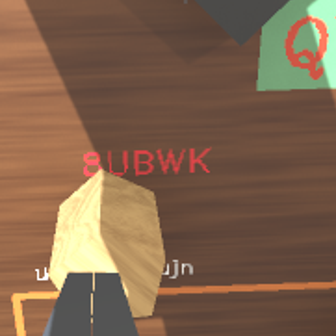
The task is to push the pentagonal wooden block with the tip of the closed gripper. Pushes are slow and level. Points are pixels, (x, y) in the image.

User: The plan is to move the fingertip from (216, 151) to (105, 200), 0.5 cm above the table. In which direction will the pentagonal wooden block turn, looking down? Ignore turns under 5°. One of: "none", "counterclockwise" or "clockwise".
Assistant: counterclockwise
